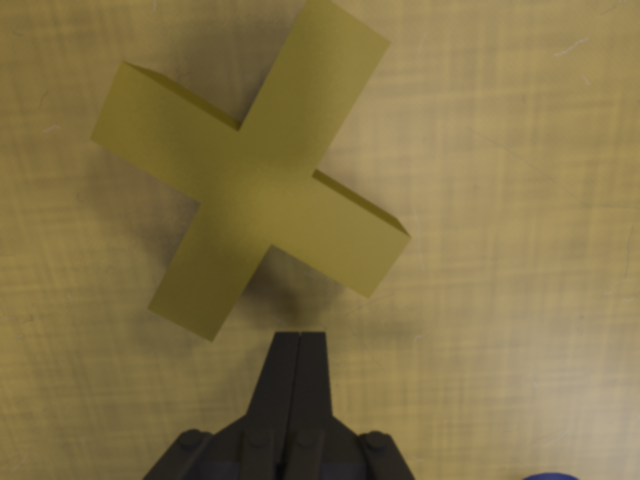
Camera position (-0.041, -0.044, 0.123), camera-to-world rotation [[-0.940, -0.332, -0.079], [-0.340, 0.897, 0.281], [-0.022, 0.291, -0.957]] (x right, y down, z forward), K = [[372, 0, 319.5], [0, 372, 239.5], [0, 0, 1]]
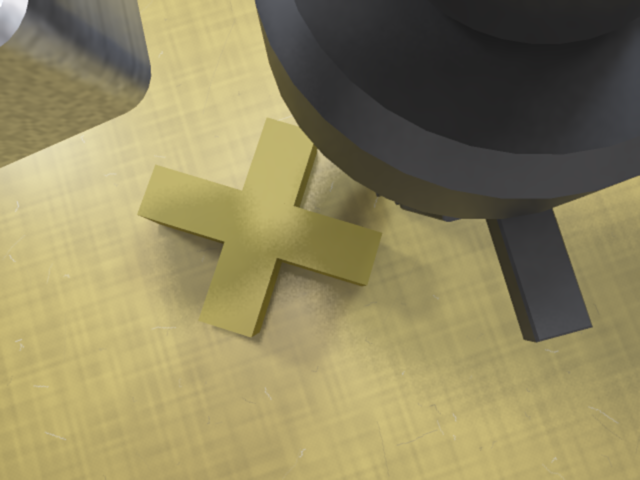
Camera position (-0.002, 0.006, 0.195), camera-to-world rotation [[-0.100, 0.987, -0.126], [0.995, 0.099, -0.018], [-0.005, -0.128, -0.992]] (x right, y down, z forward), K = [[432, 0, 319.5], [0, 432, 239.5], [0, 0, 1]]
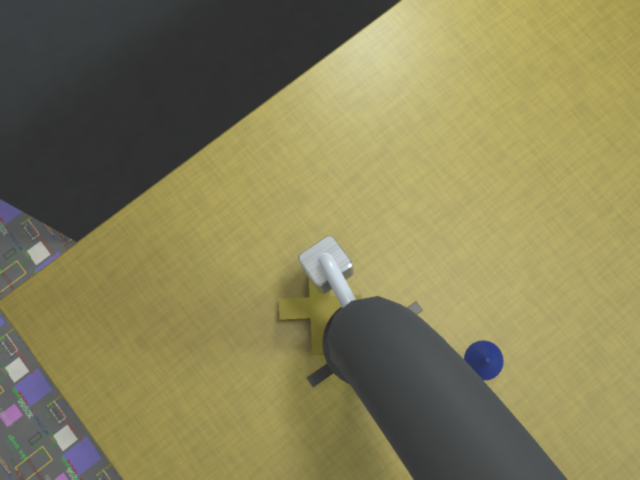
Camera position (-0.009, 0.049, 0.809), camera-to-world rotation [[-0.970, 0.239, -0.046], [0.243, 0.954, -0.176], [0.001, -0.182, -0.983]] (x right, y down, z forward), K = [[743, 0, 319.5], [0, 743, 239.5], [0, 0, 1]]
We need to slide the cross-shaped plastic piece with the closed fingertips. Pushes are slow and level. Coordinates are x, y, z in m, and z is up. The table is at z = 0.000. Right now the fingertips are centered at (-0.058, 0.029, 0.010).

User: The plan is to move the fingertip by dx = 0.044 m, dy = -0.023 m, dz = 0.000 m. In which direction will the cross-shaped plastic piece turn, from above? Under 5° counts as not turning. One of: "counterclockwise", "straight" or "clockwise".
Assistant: clockwise

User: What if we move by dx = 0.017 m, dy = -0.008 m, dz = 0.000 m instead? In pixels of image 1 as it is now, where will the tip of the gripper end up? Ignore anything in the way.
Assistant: (260, 315)

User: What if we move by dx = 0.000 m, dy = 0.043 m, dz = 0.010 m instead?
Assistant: (259, 463)

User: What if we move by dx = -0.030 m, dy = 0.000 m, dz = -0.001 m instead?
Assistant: (379, 373)

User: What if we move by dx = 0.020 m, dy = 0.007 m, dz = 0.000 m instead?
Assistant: (241, 348)
